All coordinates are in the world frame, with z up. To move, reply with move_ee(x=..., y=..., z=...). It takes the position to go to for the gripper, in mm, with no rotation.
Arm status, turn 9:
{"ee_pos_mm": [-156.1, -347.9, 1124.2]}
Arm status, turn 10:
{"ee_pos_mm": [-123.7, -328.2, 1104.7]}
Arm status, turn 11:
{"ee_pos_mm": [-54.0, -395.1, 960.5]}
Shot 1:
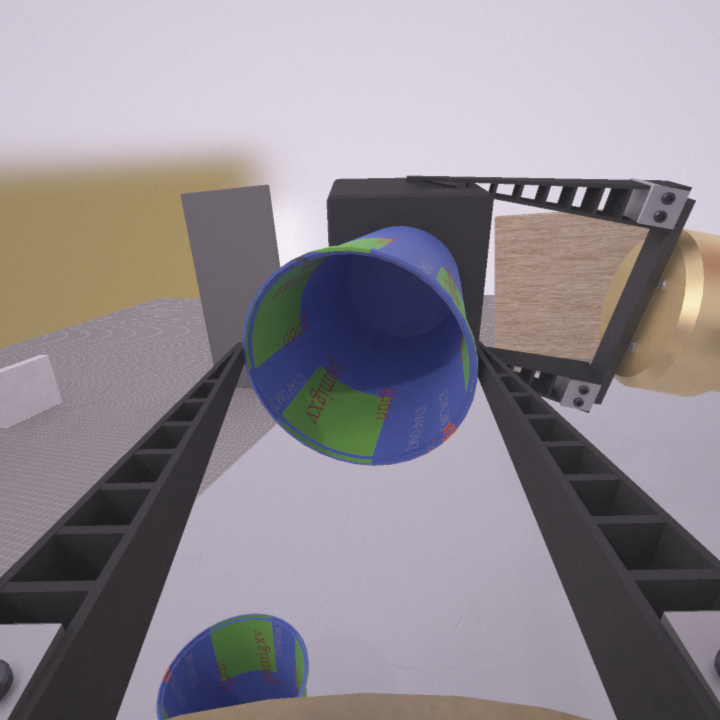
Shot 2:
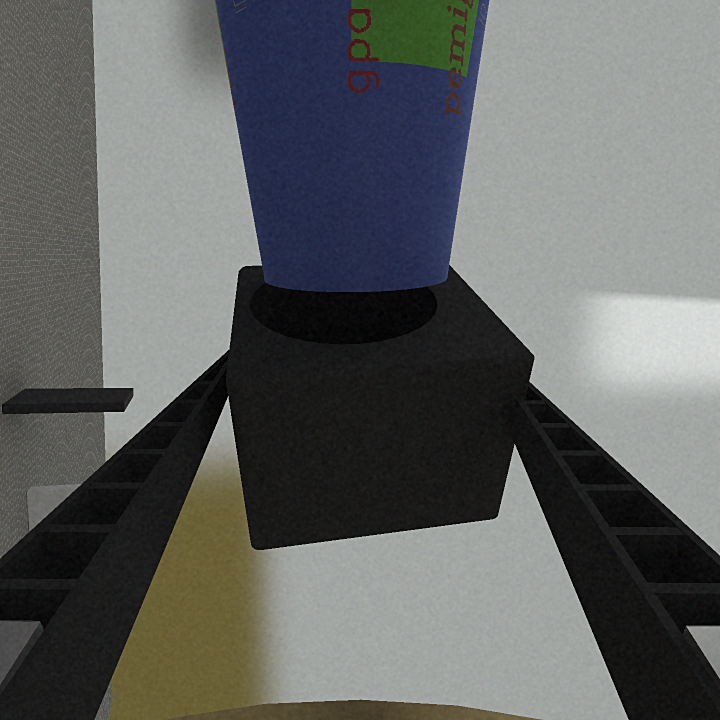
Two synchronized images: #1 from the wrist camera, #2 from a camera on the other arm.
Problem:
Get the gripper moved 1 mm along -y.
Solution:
move_ee(x=-54.0, y=-396.1, z=960.5)
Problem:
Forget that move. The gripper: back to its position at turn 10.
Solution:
move_ee(x=-123.7, y=-328.2, z=1104.7)
